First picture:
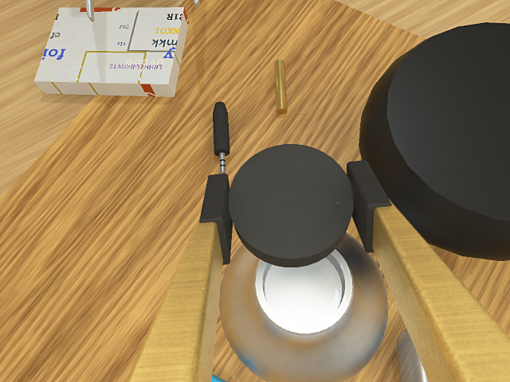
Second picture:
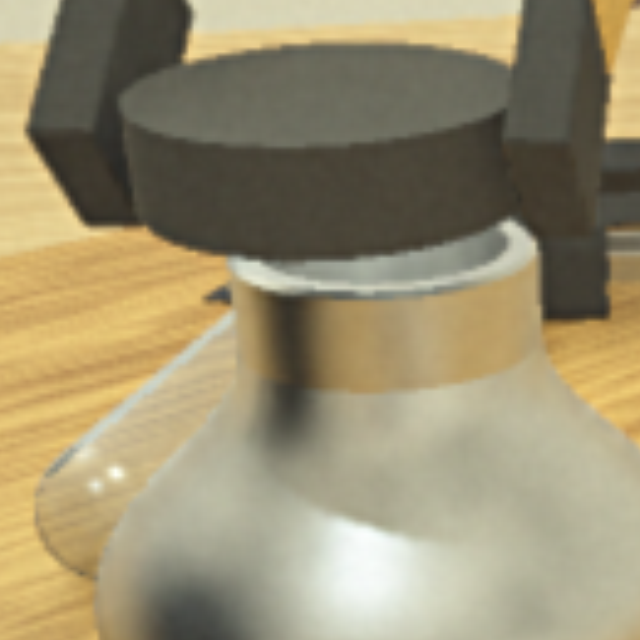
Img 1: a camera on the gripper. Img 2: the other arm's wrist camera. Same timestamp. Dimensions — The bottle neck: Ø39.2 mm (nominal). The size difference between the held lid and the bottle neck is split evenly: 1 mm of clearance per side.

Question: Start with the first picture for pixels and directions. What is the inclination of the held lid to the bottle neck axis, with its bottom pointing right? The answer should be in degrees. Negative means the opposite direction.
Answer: -1

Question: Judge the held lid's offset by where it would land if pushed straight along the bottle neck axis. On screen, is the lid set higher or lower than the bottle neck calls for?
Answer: higher

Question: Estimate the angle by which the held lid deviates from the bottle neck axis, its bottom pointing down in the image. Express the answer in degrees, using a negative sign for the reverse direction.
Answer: 2

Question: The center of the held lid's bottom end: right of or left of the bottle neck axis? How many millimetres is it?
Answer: Left, 4.0 mm

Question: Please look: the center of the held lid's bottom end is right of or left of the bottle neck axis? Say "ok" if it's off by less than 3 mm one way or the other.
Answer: Left
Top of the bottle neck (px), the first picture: x=303, y=282
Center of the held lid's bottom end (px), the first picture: x=290, y=210
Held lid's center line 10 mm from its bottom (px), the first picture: x=290, y=200
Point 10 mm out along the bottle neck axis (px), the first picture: x=303, y=277
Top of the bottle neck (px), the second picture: x=384, y=245
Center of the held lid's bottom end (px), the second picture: x=339, y=198
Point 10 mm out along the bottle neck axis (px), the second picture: x=378, y=169
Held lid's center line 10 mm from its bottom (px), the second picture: x=329, y=113
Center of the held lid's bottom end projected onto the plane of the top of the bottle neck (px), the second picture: x=348, y=309
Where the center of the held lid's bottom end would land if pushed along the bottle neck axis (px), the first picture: x=290, y=221
